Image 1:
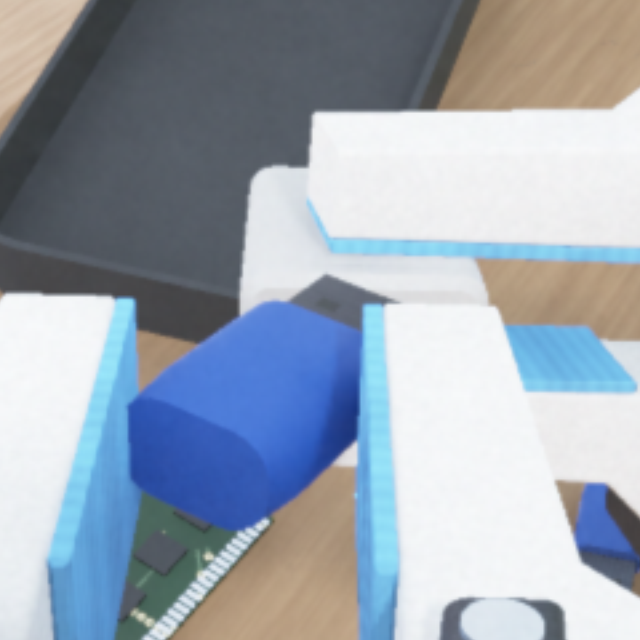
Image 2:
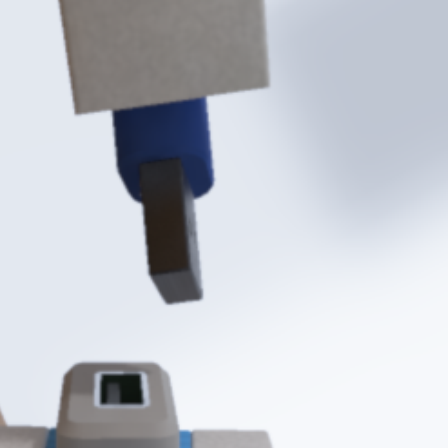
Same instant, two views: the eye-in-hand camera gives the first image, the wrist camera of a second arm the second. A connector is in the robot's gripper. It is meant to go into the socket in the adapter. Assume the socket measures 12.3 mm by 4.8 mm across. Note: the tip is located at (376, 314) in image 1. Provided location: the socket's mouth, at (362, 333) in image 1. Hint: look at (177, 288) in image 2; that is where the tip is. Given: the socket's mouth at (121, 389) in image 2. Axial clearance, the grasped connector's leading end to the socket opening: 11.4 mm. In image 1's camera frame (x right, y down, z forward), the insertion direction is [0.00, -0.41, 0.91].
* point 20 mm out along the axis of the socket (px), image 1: (372, 408)
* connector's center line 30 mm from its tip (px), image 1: (211, 448)
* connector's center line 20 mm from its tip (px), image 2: (160, 110)
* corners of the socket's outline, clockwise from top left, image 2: (100, 373), (141, 373), (144, 405), (99, 406)
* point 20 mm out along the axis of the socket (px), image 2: (120, 205)
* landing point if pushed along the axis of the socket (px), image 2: (175, 390)
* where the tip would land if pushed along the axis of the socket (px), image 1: (370, 277)
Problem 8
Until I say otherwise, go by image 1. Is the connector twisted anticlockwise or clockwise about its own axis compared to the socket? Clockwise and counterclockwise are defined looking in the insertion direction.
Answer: clockwise
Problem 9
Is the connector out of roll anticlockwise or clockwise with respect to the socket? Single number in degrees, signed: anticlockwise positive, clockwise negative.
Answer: -10.1
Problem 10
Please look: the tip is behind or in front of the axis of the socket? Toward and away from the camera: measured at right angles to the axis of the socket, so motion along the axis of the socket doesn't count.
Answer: in front
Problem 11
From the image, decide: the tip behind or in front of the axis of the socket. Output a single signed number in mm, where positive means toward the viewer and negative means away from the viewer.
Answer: 6
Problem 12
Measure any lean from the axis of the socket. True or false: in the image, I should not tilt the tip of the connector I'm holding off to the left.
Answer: False
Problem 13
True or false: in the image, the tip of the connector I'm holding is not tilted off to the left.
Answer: True
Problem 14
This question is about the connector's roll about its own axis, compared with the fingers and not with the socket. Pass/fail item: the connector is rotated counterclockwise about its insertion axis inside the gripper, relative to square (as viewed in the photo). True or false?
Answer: False
